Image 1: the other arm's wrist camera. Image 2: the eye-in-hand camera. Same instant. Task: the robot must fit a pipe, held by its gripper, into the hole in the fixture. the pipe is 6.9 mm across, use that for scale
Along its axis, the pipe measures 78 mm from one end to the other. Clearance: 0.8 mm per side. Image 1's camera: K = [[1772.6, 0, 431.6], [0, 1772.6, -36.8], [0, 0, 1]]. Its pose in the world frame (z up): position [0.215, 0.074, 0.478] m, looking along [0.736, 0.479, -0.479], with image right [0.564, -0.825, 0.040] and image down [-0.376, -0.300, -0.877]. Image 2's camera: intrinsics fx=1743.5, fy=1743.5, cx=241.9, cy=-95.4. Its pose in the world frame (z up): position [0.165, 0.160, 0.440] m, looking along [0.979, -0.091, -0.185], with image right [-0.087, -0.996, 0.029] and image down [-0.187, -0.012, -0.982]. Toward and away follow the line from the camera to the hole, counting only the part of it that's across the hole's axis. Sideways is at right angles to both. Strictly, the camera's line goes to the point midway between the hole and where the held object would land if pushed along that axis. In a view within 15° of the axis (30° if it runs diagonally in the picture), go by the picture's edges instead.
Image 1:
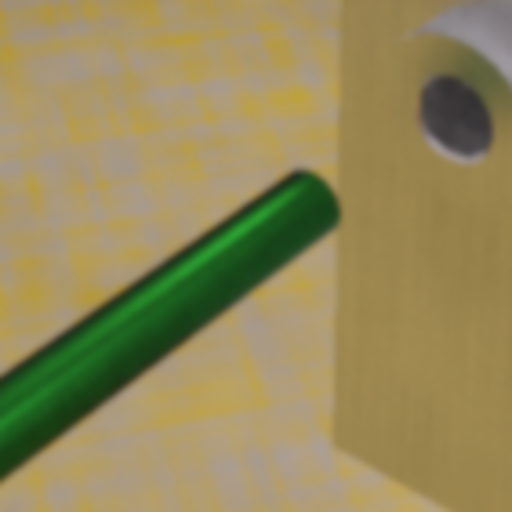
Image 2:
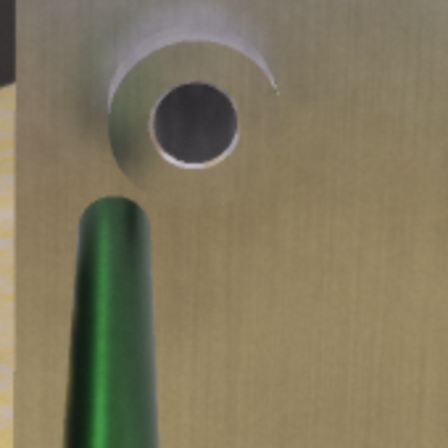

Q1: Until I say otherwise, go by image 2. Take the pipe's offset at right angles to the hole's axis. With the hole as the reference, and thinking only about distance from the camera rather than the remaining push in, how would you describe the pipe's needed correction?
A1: Closer to the camera

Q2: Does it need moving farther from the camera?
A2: No.

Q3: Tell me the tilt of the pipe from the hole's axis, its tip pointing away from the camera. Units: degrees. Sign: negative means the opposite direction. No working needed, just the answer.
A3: +1

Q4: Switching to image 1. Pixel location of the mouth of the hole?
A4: [452, 118]

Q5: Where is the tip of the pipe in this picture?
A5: [312, 201]

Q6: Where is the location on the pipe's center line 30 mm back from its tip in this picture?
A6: [80, 370]

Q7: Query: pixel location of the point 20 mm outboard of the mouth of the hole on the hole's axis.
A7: [319, 219]

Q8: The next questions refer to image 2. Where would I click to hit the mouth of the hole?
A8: [195, 124]

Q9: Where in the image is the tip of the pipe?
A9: [114, 230]

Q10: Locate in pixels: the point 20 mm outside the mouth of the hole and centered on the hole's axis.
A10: [204, 194]

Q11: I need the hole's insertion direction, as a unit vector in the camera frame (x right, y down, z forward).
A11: [-0.07, -0.19, 0.98]

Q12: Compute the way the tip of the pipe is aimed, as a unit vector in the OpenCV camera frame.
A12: [-0.07, -0.18, 0.98]

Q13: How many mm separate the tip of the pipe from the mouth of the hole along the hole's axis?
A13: 11 mm

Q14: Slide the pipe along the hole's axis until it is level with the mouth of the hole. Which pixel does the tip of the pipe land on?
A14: [114, 190]

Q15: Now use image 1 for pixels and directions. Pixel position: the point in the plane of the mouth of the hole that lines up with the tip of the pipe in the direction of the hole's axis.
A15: [382, 149]
